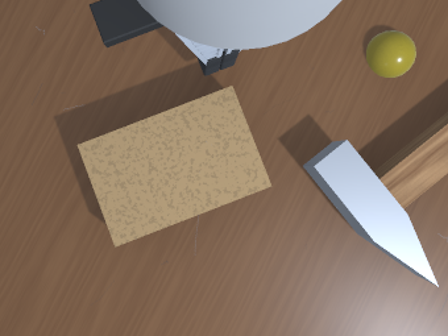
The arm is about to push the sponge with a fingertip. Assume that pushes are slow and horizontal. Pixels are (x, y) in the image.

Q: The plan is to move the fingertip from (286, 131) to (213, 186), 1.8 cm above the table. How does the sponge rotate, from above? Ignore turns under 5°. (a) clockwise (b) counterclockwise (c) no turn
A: a
